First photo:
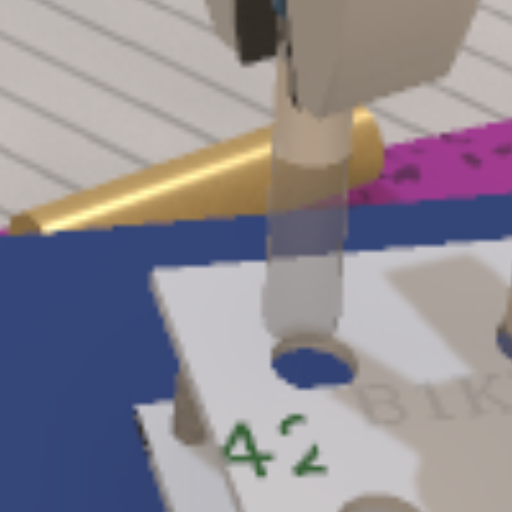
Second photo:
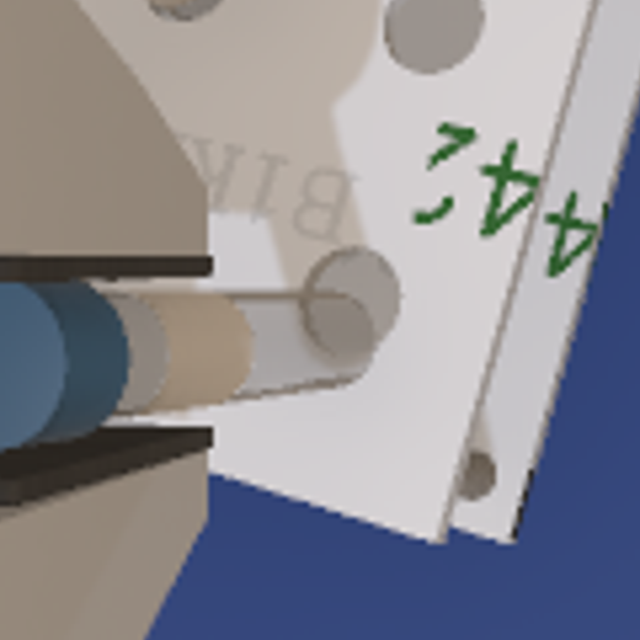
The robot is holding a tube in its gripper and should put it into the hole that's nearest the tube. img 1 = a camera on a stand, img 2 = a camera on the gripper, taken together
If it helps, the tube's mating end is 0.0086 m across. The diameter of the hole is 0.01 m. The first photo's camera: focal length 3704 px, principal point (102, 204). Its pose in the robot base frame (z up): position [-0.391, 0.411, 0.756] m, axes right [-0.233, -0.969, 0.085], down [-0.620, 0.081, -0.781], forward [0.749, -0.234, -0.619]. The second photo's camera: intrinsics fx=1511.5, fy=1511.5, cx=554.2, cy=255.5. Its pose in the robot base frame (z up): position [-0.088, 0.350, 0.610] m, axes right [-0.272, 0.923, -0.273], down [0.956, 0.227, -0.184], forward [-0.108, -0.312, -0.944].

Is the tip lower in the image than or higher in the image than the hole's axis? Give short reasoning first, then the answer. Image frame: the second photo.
Tip at (336, 339), hole at (349, 300)
Gap along the axis ≈ 2.2 mm
Pushed straight in, it lands at (345, 342)
Its miss has a component of 40.9 px down in the image
Scale that way ≈ 11.08 px/mm
Offset = 40.9 / 11.08 = 3.7 mm
Answer: Lower
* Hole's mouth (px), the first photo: (314, 362)
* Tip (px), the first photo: (300, 326)
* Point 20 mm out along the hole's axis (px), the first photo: (336, 224)
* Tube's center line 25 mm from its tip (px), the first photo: (312, 132)
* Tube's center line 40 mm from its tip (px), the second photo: (66, 358)
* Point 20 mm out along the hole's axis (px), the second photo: (247, 260)
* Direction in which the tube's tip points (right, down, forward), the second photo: [0.29, 0.02, 0.96]
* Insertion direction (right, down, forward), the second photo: [0.27, 0.18, 0.94]
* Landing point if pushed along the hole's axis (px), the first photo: (298, 341)

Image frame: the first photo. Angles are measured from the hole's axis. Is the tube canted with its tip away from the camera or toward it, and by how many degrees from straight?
Tip toward the camera, 8°

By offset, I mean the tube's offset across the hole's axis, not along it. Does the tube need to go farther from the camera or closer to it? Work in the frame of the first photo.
Closer to the camera, by 3.2 mm.

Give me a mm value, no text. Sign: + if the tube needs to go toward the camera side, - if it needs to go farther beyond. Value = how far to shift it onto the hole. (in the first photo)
3.2
